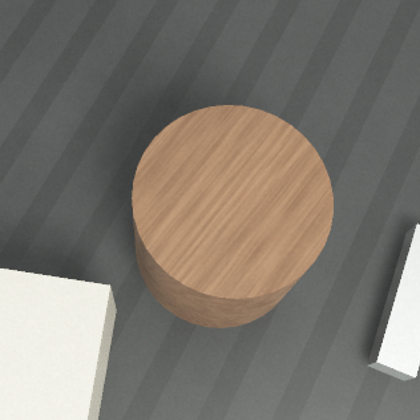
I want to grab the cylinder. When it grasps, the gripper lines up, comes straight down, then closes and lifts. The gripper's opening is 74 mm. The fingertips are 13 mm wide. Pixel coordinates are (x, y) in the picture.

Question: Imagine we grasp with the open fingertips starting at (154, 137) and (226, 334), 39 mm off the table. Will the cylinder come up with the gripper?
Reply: Yes
